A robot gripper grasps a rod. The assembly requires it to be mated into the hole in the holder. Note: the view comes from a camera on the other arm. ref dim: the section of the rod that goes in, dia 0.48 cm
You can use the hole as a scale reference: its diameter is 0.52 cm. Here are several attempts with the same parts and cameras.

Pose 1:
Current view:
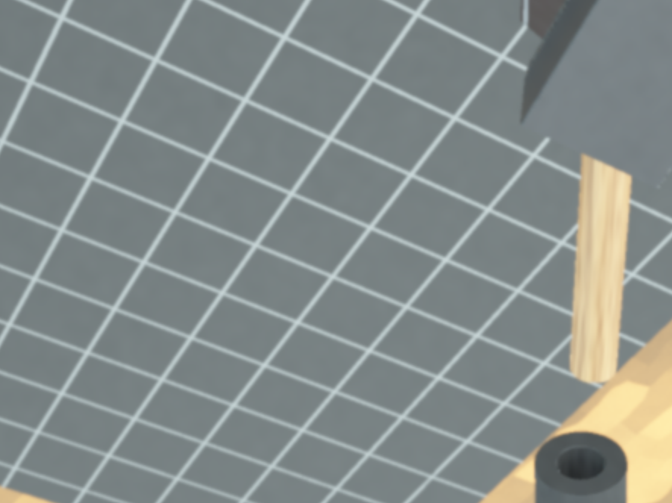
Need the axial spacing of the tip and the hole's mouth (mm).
13

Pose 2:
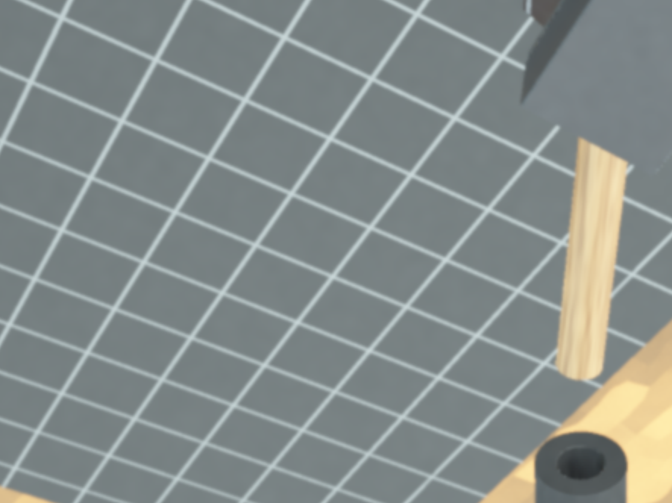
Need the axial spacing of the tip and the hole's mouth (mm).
13
